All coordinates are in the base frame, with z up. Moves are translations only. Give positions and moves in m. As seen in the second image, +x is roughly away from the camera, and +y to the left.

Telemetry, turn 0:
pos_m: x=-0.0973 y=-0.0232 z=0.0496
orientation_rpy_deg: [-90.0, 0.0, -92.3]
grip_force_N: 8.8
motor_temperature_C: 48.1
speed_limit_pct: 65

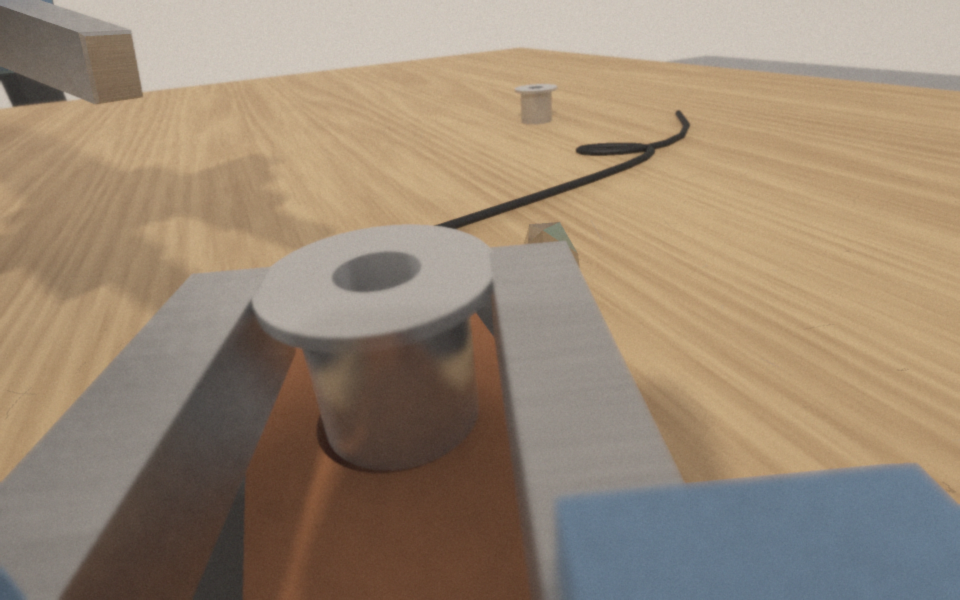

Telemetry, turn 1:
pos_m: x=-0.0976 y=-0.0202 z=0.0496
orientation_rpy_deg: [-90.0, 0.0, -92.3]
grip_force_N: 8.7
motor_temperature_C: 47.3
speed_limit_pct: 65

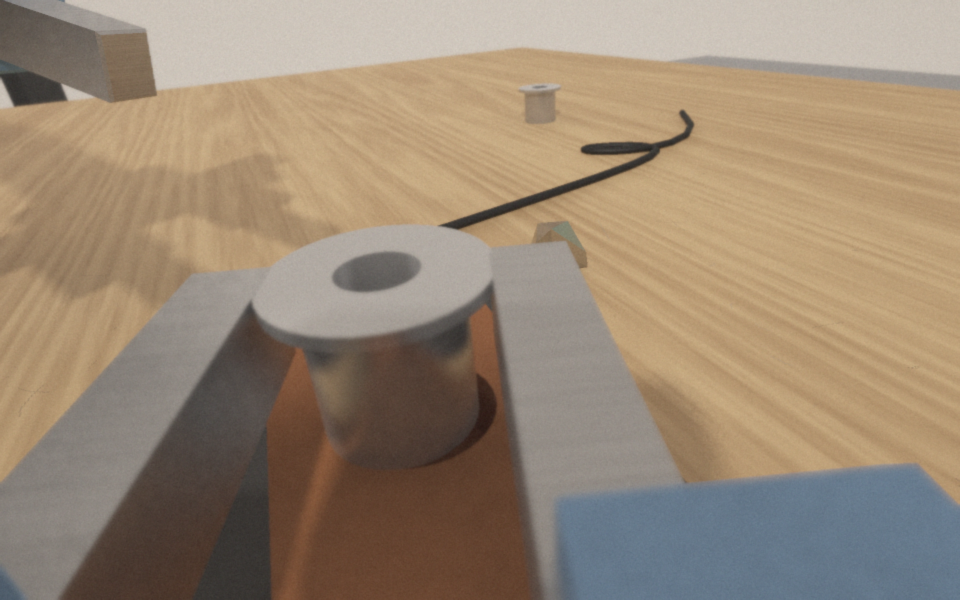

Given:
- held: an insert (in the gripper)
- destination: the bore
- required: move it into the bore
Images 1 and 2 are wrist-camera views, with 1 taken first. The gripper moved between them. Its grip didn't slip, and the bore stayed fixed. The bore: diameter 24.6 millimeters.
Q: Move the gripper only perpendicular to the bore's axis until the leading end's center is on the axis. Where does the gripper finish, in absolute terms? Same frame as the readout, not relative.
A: x=-0.0968 y=-0.0223 z=0.0496
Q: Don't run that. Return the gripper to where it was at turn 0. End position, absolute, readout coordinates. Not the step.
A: x=-0.0973 y=-0.0232 z=0.0496
